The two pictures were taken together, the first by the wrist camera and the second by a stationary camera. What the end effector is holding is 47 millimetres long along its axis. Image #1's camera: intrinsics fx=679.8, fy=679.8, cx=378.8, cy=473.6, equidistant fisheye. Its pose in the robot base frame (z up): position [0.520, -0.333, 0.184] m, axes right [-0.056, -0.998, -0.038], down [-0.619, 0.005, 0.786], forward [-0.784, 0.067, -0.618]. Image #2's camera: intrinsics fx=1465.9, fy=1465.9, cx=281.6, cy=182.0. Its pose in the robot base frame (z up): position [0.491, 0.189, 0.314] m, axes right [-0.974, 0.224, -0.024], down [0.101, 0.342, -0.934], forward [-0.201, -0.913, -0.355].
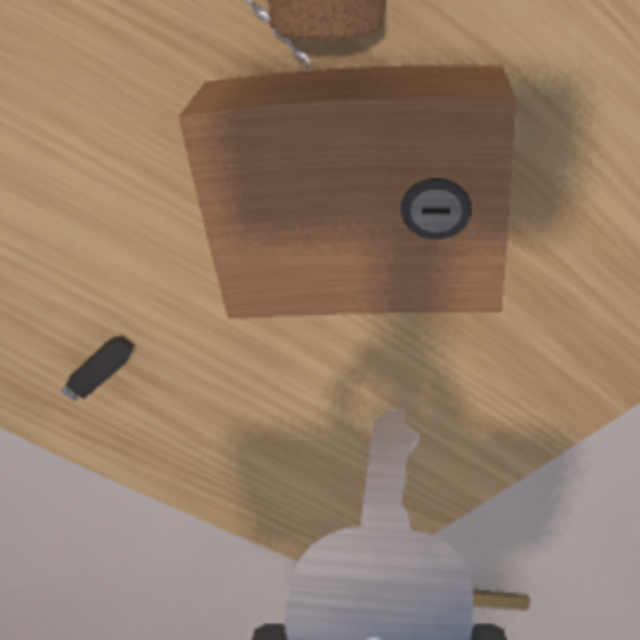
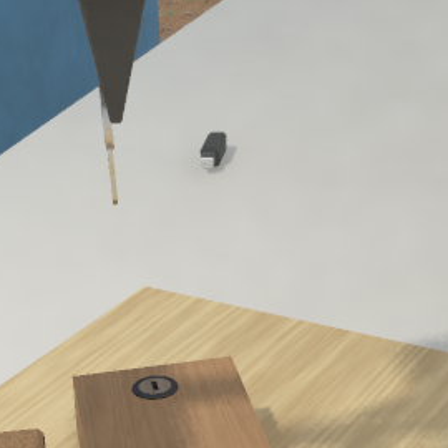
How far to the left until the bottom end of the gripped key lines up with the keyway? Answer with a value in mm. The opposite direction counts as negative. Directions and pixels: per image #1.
-8.1
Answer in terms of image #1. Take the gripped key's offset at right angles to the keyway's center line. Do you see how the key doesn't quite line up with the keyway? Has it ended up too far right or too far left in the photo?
It's ended up too far left.
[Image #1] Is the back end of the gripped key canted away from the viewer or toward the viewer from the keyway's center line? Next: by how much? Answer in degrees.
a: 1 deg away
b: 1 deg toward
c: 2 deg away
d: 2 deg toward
d
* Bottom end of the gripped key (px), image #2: [115, 203]
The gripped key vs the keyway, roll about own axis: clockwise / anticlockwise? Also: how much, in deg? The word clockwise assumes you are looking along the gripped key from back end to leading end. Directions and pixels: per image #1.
3 deg clockwise
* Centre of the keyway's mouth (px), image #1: [436, 211]
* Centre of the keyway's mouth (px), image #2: [155, 385]
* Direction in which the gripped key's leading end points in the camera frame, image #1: [0.08, -0.76, 0.64]
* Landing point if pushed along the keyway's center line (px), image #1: [403, 172]
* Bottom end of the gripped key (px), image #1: [398, 413]
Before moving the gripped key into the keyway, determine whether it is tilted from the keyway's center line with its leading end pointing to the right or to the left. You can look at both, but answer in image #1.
Right
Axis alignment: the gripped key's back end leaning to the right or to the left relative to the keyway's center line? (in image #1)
Left
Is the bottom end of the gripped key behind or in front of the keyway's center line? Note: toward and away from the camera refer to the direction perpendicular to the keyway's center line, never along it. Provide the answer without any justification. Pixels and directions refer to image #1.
In front
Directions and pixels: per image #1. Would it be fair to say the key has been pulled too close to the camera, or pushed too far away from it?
pulled
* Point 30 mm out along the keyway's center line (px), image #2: [150, 319]
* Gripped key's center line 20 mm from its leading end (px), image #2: [110, 154]
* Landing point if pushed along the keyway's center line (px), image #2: [128, 399]
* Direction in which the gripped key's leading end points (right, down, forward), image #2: [0.05, 0.91, 0.40]
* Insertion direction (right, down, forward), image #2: [0.02, 0.93, 0.36]
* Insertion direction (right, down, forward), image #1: [0.04, -0.79, 0.62]
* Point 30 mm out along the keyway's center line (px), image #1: [439, 275]
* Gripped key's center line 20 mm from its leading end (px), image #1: [389, 514]
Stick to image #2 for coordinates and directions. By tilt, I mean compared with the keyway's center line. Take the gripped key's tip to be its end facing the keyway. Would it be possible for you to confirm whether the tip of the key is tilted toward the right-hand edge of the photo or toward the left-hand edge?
It is tilted toward the right-hand edge.
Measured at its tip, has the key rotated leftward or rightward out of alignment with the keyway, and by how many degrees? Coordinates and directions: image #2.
Rightward, 2°
